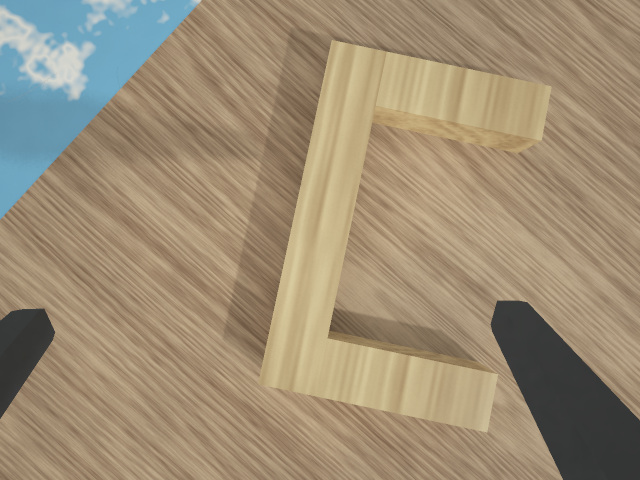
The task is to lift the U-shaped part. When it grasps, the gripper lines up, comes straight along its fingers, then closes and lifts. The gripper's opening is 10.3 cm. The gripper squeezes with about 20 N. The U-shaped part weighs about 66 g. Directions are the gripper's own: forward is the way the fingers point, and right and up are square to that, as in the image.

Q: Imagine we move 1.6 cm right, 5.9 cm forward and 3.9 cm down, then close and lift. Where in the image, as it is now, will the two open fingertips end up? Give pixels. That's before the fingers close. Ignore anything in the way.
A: [201, 289] and [458, 285]

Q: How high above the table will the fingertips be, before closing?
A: 0.8 cm

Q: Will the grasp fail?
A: No

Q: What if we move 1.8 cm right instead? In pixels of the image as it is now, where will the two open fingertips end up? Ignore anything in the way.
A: [129, 319] and [571, 311]
